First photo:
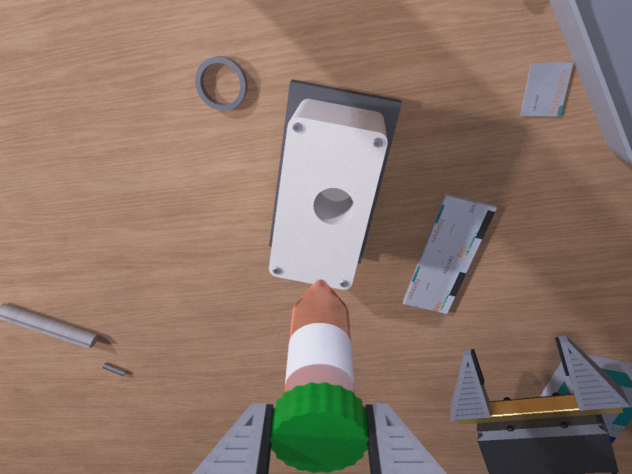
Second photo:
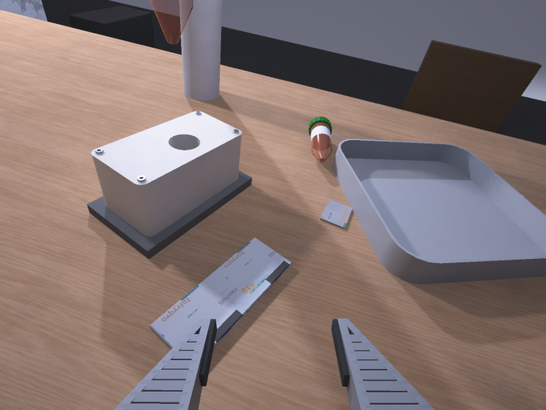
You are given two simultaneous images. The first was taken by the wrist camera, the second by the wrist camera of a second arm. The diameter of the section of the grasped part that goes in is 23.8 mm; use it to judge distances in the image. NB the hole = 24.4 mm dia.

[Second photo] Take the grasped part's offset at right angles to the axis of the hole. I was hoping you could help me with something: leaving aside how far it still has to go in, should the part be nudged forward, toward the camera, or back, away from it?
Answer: back
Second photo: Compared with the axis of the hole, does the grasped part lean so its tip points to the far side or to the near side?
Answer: Far side
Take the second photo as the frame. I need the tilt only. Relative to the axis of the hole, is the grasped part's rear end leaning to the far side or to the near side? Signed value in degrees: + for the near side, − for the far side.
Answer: 4.3
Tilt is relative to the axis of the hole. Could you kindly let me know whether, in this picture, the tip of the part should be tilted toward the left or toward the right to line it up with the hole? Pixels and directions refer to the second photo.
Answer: The tip should be tilted toward the right.
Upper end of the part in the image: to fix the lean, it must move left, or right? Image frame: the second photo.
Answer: left
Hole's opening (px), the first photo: (333, 206)
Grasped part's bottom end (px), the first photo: (320, 284)
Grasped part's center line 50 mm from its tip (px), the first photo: (319, 368)
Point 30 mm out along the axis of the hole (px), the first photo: (329, 230)
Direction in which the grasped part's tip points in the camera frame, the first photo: [0.02, -0.51, 0.86]
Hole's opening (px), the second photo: (184, 141)
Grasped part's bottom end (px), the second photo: (172, 42)
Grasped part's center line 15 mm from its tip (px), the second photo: (172, 15)
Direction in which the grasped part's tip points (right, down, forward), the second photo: [-0.21, 0.70, 0.68]
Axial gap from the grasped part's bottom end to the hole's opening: 0.0732 m
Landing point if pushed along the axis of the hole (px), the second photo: (178, 144)
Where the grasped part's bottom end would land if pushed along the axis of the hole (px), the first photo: (331, 214)
